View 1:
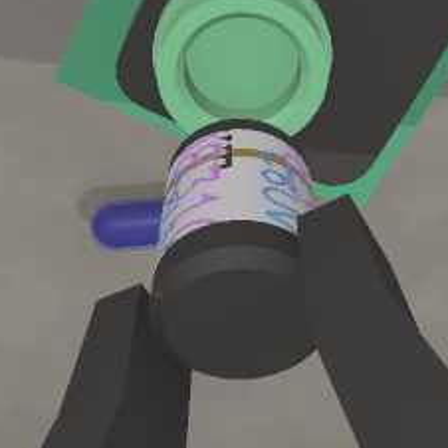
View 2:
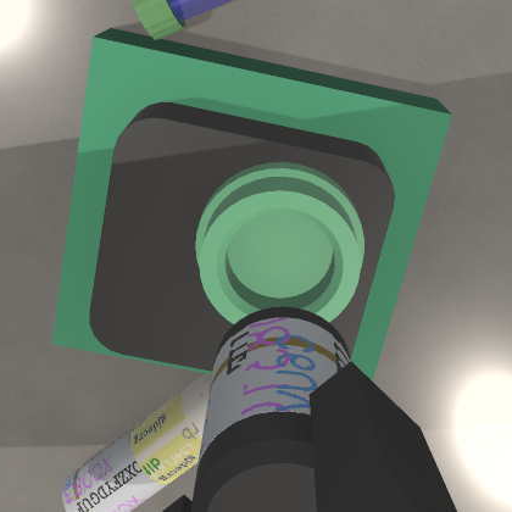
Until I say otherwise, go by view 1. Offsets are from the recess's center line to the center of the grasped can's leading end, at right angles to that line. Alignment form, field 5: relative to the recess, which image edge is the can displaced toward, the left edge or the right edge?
Left edge
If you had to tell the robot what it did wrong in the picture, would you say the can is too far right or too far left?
I'd say it's too far left.
